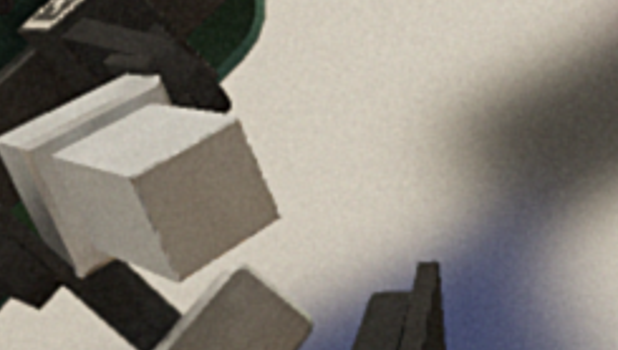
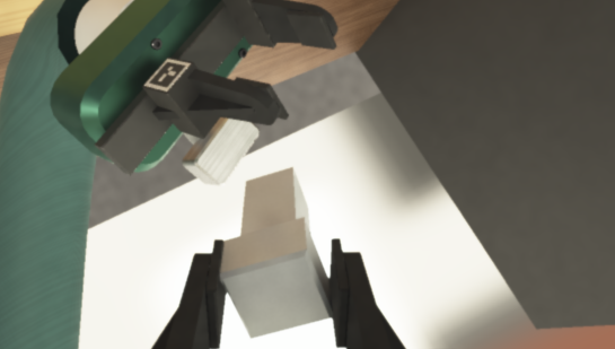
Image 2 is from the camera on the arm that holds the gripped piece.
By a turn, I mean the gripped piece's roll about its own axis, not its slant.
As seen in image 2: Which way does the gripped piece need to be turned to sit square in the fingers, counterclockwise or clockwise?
clockwise

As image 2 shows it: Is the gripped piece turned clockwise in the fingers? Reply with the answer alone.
no
